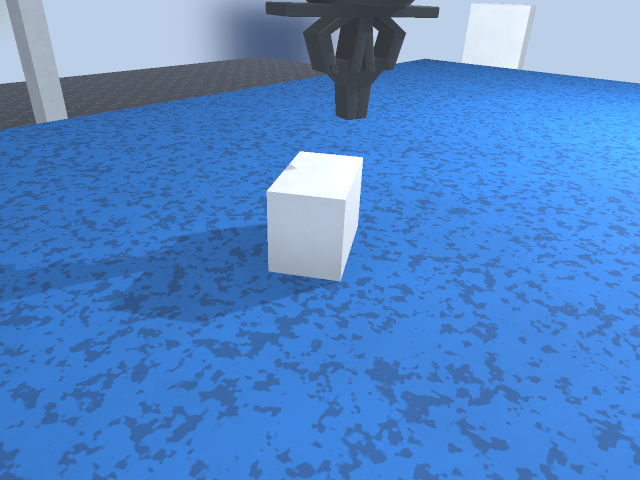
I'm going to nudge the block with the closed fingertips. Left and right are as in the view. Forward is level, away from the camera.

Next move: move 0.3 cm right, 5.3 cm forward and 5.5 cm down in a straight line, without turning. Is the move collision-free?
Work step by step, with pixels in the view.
Path of the gripper's tip: (350, 116) to (345, 171)
Height above the table: 7.8 cm to 2.3 cm
Nothing is in the way.
Answer: Yes.
